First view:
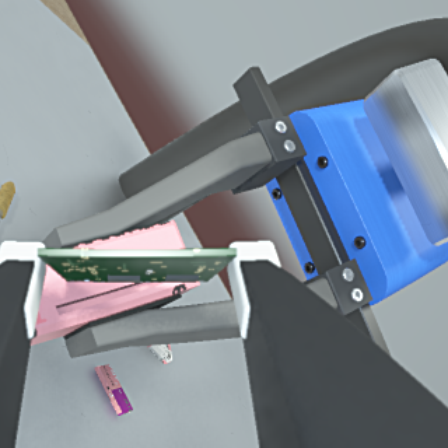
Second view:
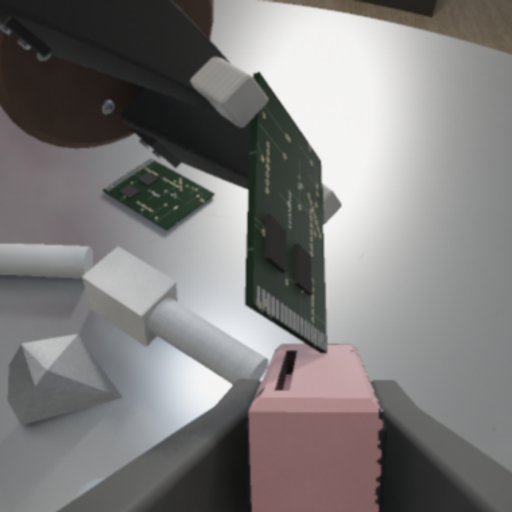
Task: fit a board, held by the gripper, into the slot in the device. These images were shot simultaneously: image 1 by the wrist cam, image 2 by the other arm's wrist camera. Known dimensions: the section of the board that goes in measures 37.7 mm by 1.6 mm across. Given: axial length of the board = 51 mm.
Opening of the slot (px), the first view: (121, 291)
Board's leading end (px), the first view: (137, 279)
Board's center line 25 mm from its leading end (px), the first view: (137, 269)
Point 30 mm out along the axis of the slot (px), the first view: (166, 262)
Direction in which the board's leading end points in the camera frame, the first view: [0.00, 0.39, 0.92]
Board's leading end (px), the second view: (292, 333)
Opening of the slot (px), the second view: (287, 367)
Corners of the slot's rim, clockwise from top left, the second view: (286, 350), (297, 350), (289, 390), (274, 390)
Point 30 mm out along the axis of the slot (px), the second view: (287, 217)
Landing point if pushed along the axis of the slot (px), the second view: (292, 369)
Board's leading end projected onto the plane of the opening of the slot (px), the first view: (127, 286)

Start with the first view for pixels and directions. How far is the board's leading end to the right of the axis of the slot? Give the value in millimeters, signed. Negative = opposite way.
1.8

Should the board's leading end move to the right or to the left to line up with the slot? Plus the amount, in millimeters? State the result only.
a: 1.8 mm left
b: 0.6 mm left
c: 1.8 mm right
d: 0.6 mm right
a

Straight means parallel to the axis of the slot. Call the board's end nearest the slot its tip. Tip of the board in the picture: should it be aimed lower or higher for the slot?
lower

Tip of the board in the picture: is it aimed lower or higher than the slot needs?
higher

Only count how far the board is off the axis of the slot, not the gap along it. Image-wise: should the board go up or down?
Down

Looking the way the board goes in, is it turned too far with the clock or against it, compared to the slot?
With it

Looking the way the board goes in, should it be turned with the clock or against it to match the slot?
Against it
